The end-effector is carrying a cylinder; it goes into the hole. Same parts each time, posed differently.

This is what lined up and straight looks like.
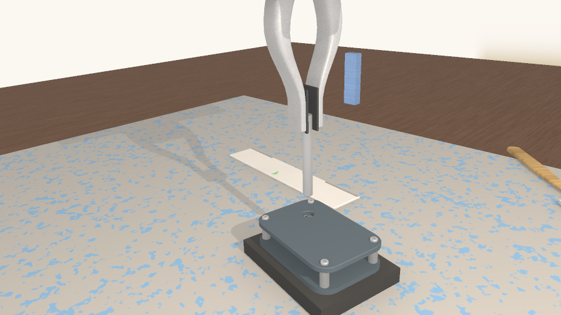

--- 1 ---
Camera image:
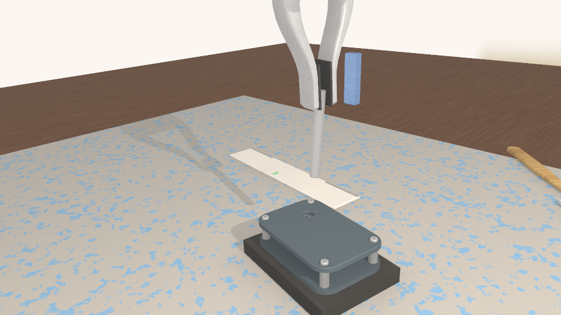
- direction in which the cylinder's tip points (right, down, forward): [-0.04, 0.96, 0.29]
